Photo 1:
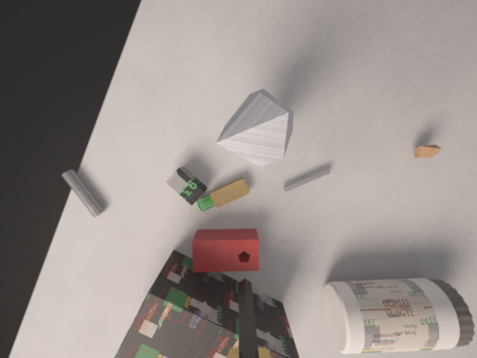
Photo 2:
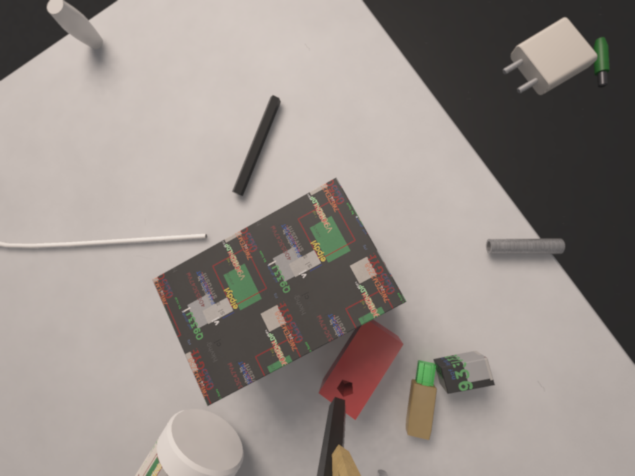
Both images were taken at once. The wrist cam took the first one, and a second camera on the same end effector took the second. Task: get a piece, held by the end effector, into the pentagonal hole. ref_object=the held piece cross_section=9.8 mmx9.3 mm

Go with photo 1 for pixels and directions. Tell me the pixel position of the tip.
(244, 284)

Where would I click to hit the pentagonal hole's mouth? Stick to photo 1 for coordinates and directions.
(244, 257)

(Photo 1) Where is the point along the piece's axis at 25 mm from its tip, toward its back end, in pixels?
(246, 305)

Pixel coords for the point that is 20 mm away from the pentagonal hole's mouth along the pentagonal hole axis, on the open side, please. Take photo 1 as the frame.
(245, 268)

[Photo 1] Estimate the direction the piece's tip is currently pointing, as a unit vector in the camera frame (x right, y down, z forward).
[0.00, -0.12, 0.99]

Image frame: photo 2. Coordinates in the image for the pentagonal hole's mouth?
(345, 388)

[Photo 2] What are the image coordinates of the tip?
(338, 405)

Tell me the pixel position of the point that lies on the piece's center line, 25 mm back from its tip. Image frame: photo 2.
(336, 425)

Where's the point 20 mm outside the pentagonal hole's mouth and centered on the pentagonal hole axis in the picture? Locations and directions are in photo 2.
(344, 399)

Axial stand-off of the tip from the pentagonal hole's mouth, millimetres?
37 mm

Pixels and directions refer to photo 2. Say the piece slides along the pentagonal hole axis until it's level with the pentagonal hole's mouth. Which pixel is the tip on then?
(341, 383)

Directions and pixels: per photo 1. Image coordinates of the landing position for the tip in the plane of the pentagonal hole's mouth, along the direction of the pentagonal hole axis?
(243, 261)

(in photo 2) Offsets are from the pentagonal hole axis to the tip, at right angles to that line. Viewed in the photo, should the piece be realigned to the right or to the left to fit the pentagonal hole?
Right

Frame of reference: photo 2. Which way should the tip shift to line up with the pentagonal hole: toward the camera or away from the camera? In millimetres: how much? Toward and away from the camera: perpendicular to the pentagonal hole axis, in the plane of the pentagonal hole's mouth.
3 mm away

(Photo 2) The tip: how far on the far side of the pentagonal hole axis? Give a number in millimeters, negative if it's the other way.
-3
